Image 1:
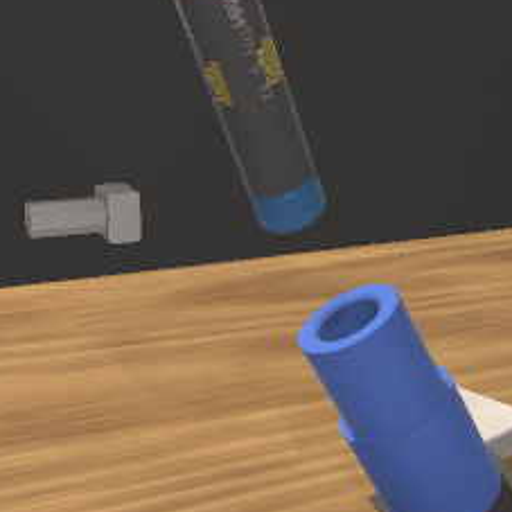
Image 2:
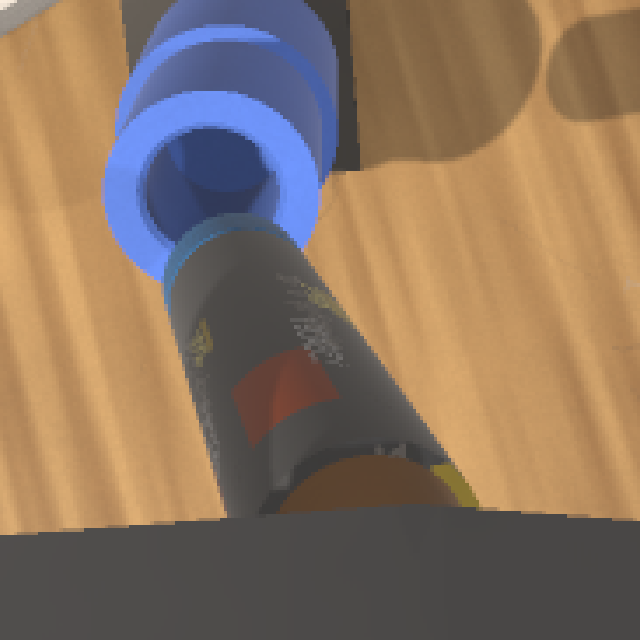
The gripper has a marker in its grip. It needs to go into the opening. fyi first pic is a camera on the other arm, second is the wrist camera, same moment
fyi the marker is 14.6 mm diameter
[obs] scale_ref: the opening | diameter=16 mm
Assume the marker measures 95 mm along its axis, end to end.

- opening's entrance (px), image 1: [347, 317]
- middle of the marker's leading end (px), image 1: [294, 215]
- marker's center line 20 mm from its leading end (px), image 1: [264, 132]
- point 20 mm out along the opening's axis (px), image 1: [307, 247]
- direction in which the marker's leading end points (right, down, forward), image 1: [0.34, 0.70, 0.62]
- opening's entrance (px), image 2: [211, 194]
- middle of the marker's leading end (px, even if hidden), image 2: [234, 281]
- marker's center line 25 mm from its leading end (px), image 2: [266, 347]
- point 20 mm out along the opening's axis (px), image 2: [197, 253]
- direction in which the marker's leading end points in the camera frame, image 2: [-0.22, -0.14, 0.97]
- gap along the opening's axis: 30 mm
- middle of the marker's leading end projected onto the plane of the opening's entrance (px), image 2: [250, 190]
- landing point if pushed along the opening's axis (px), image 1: [354, 324]
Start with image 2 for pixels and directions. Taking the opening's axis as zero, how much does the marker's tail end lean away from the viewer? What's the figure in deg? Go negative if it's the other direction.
-10
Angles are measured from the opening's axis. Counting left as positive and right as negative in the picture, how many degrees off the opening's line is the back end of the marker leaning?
-8°
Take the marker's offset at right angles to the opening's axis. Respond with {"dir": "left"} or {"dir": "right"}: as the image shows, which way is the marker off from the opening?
{"dir": "right"}
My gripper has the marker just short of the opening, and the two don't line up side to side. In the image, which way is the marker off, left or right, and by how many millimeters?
Right, 4 mm
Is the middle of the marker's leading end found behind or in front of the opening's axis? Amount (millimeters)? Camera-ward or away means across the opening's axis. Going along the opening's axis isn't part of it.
1 mm in front
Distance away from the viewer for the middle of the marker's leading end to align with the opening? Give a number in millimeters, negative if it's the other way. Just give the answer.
1
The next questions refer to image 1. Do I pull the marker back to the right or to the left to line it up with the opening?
left
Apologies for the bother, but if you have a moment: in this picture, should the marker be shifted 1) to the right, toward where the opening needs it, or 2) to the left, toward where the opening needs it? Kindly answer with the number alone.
2
